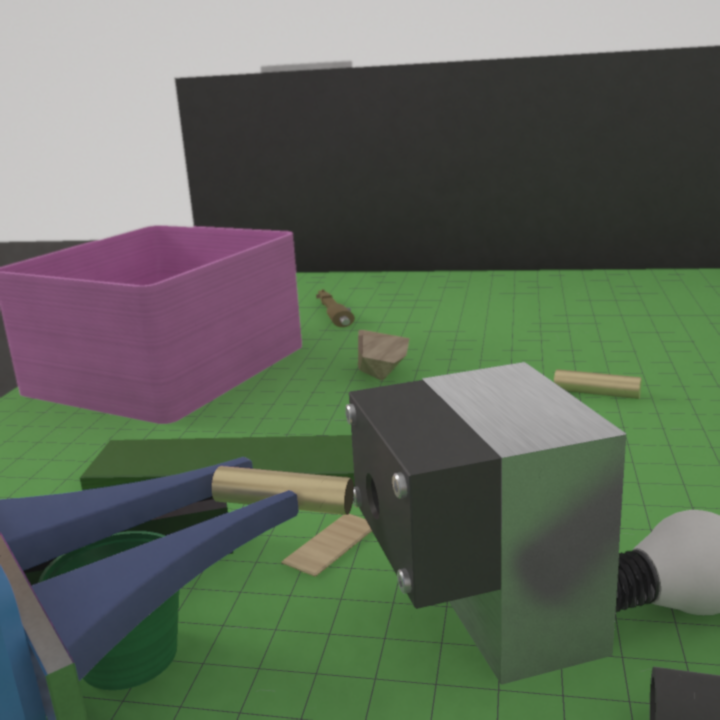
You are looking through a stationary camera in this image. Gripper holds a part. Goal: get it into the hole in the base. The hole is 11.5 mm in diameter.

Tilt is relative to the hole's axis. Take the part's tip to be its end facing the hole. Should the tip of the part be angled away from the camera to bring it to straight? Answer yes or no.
yes
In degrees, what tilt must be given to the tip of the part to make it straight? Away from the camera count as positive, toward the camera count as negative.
+27.0°
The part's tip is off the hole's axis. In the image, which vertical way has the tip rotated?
Down
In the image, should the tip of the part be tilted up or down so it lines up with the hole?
up
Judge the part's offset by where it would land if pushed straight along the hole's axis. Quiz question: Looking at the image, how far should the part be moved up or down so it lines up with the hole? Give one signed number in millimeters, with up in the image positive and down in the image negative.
-1.2 mm
